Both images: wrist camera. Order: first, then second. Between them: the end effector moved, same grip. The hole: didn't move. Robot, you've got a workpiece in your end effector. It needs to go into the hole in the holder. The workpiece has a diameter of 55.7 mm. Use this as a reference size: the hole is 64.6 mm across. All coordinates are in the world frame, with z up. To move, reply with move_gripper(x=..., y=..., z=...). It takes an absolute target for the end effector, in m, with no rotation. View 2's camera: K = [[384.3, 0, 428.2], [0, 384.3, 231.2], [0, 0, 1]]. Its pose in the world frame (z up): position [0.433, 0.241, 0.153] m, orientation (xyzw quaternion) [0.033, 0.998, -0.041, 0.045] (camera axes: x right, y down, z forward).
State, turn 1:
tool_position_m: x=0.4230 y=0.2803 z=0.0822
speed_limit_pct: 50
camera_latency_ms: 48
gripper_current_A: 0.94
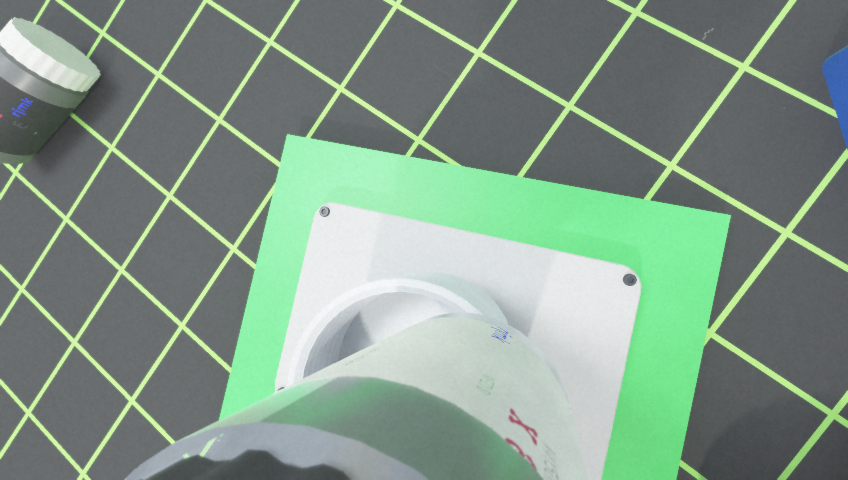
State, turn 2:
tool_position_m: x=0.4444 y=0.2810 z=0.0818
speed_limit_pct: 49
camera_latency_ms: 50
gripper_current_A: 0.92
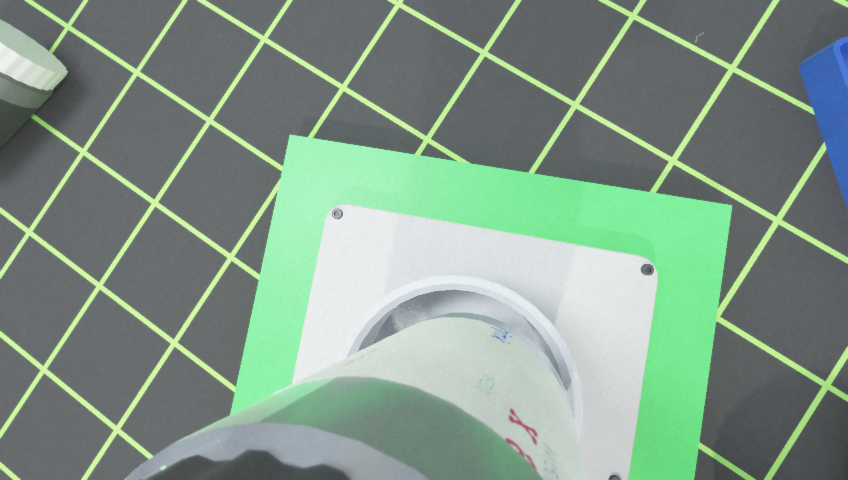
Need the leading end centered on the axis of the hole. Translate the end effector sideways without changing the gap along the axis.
move_gripper(x=0.4479, y=0.2796, z=0.0818)

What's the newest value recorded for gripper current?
0.92 A

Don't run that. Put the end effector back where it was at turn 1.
move_gripper(x=0.4230, y=0.2803, z=0.0822)
